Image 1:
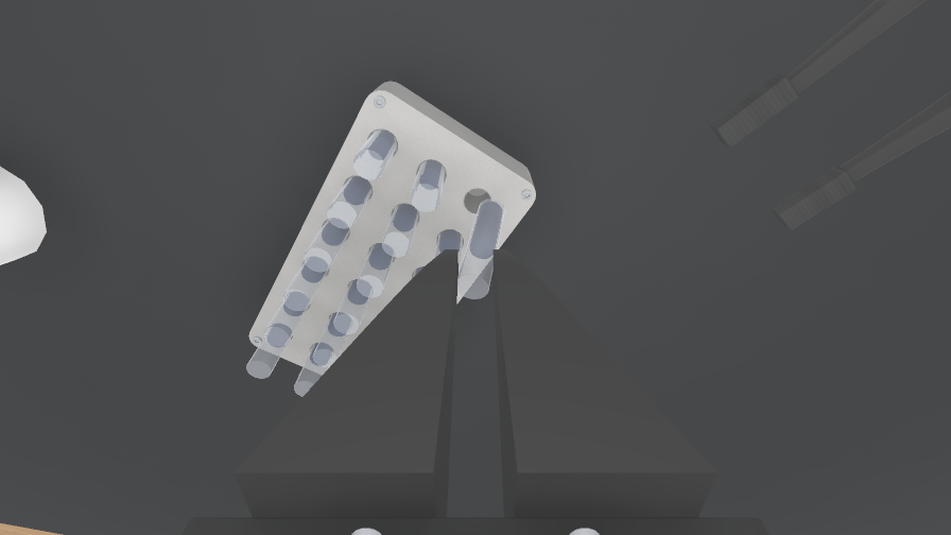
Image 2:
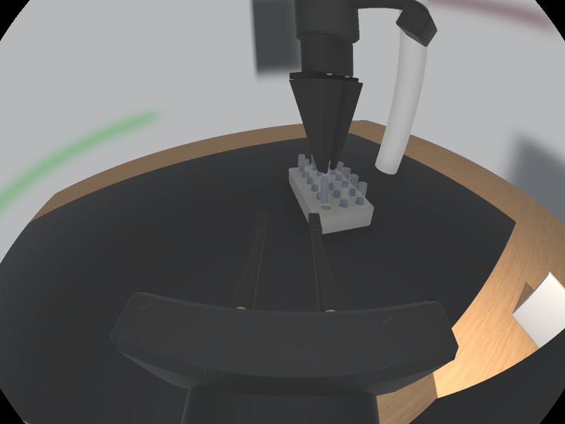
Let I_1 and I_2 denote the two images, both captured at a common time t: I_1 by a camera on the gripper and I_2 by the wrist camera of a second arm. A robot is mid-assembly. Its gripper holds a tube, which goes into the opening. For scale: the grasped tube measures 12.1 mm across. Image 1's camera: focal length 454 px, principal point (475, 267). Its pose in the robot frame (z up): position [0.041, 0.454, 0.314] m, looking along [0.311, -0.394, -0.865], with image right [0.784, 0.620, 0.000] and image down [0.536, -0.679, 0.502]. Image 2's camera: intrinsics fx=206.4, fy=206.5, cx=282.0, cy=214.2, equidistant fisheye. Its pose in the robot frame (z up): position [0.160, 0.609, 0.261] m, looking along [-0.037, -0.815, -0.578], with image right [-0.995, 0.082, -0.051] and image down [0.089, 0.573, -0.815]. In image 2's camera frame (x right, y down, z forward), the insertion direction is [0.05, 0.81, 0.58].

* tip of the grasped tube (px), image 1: (491, 209)
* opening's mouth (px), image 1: (477, 202)
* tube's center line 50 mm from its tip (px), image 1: (474, 280)
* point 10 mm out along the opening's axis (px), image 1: (477, 210)
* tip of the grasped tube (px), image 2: (324, 203)
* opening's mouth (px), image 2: (326, 207)
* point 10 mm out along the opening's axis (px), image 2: (326, 200)
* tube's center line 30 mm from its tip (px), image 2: (324, 179)
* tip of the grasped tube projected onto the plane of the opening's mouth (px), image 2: (323, 209)
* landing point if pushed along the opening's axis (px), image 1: (491, 201)
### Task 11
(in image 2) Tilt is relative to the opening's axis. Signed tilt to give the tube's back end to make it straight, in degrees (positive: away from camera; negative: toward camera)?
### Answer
-12.8°
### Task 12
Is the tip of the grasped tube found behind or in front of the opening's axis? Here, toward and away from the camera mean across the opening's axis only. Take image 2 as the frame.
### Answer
in front
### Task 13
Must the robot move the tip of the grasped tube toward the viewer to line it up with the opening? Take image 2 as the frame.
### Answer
no
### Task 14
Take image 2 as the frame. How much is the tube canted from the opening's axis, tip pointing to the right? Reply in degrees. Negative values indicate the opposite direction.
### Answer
2.2
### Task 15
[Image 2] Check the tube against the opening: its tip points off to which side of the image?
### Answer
Right
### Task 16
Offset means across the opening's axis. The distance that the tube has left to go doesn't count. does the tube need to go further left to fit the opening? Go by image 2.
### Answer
no
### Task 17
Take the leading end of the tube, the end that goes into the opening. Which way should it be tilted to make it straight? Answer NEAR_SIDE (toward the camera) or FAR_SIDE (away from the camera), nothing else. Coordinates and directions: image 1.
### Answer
FAR_SIDE
